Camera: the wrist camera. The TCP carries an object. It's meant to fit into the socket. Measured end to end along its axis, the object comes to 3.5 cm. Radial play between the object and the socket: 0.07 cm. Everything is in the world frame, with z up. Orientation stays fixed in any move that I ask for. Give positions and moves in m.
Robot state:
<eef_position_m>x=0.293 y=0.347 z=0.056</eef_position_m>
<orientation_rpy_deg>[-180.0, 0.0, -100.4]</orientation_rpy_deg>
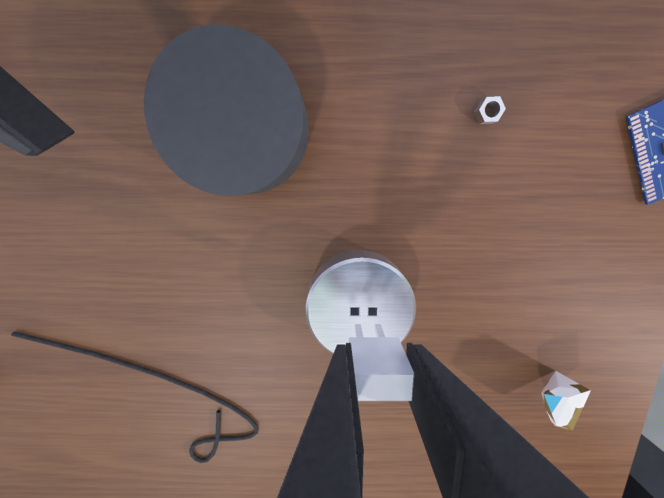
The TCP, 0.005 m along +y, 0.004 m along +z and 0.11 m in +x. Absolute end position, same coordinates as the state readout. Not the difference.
x=0.403 y=0.352 z=0.060

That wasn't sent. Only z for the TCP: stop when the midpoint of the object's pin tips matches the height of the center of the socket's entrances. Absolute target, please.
x=0.293 y=0.347 z=0.043
